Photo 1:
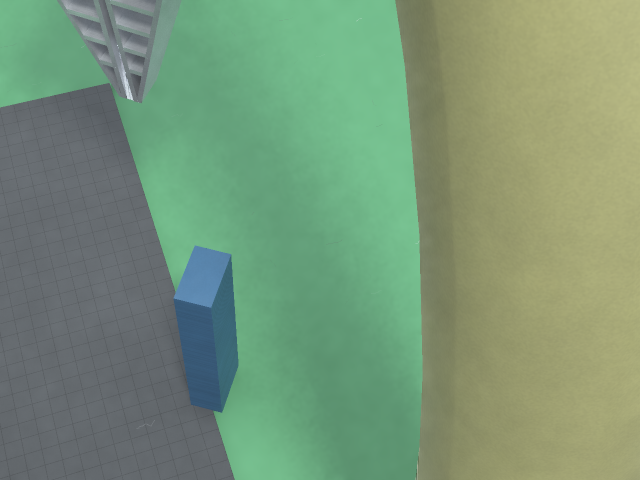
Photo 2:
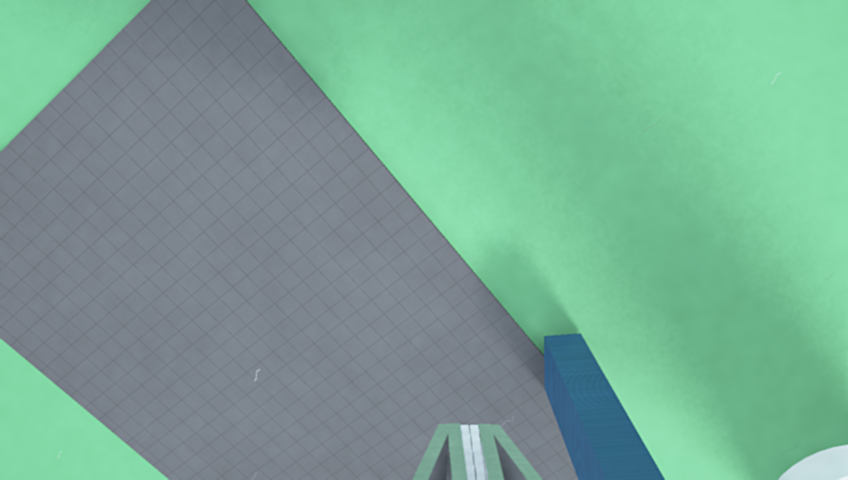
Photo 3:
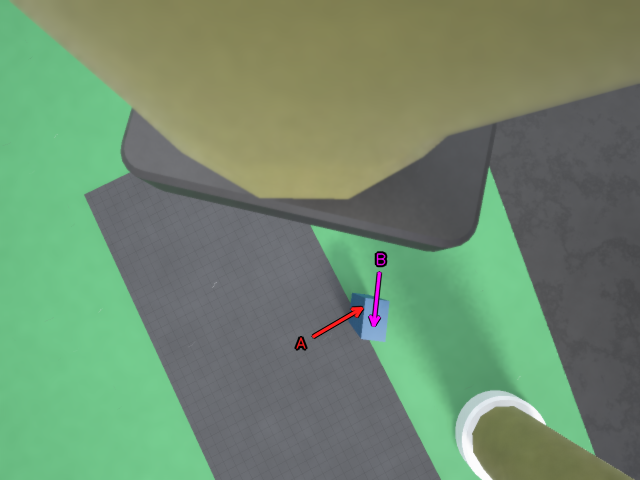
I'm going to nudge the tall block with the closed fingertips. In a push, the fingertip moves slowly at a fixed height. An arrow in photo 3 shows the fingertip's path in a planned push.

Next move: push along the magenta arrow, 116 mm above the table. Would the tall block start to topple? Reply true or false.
true
